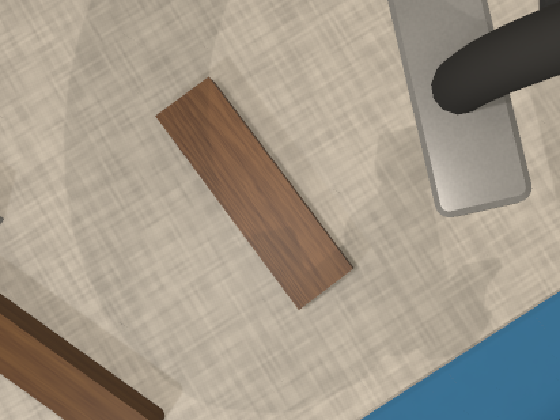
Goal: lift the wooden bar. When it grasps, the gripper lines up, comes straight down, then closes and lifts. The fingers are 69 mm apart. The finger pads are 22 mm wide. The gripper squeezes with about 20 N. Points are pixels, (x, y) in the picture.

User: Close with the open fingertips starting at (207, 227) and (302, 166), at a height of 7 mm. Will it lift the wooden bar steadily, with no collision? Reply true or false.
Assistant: true
